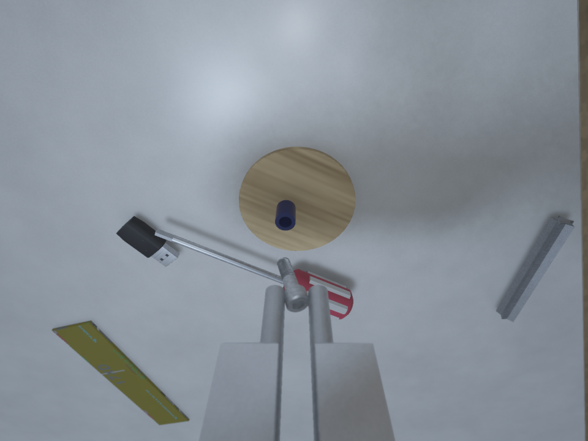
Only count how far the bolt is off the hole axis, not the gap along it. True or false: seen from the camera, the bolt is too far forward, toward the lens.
False

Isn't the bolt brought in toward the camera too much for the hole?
No

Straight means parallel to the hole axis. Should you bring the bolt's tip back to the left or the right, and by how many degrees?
The right, 15.7°
